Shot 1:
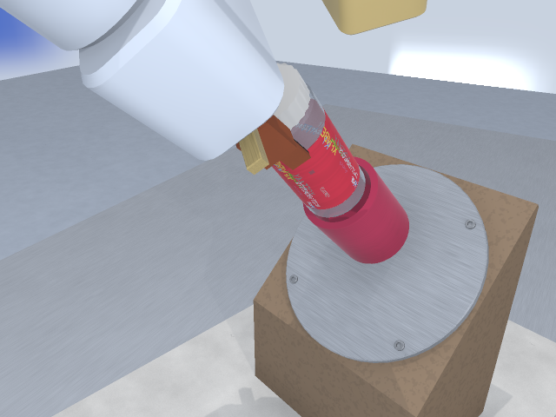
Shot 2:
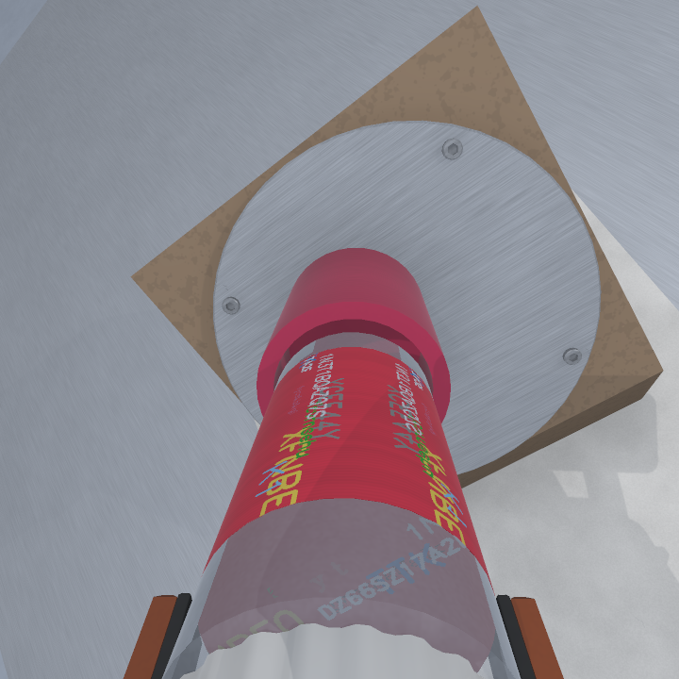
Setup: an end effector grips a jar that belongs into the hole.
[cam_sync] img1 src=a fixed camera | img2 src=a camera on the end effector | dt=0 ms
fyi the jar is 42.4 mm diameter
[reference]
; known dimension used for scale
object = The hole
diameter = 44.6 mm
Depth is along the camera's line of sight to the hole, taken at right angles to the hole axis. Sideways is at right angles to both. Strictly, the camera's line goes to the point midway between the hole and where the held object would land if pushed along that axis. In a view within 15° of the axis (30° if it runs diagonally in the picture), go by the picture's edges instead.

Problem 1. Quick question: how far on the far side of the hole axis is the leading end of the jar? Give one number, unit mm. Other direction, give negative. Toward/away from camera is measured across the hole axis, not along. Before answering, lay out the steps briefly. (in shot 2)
Shot 2: leading end at [352, 403], hole at [352, 393]
Shot 1: leading end at [335, 190], hole at [339, 191]
Let g be the gap along the axis, d the offset away from shot 2's camera, and s the offset to the right in shot 2
s ≈ 0.0 mm
In shot 2 it looks 2.7 mm out along the axis: 0.49 g + 0.87 d = 2.7
In shot 1 it looks -1.1 mm across the axis (right is positive): -0.96 d - 0.28 s = -1.1
Solving: g = 3.5 mm, d = 1.1 mm
So: 1.1
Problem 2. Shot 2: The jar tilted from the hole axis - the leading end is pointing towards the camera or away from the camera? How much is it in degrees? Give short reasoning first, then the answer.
Leading end at [352, 403]
50 mm back along its center line: [348, 530]
If it were straight, that would be at [347, 544]
The difference has a component of 14.2 px towards the camera
At about 4.24 px/mm, that's 14.2 / 4.24 = 3.3 mm
Its rear end leans asin(3.3 / 50) = 4° that way, so its leading end points away from the camera
So: Away, 4°
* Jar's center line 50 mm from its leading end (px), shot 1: [303, 147]
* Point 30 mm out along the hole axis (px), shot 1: [318, 169]
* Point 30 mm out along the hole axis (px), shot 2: [350, 459]
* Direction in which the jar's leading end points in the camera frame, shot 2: [0.04, -0.33, 0.94]
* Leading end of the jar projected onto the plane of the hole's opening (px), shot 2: [352, 397]
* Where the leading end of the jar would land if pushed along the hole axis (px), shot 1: [337, 192]
